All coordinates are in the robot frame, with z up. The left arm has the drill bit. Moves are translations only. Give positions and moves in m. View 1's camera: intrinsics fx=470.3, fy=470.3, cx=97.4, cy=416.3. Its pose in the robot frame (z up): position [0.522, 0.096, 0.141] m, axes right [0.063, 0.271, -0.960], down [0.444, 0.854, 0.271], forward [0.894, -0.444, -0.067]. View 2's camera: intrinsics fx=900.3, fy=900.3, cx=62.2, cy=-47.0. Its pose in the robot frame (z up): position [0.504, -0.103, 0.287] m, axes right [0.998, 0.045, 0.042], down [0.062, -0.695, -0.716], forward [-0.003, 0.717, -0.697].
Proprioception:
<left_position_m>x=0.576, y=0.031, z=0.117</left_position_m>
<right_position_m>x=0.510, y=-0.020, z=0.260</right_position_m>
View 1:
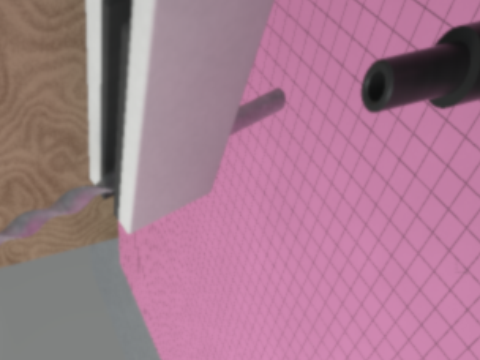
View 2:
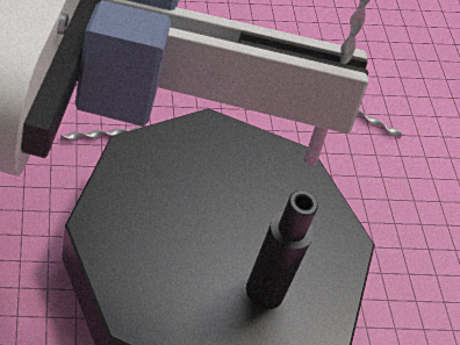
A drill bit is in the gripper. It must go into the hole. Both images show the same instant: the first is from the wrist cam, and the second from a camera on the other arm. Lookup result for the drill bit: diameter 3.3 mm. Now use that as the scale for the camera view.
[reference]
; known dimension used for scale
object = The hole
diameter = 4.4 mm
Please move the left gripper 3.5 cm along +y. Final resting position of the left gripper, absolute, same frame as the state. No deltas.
x=0.576, y=0.066, z=0.117
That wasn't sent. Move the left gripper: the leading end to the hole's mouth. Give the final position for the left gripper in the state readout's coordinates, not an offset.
x=0.578, y=0.030, z=0.099
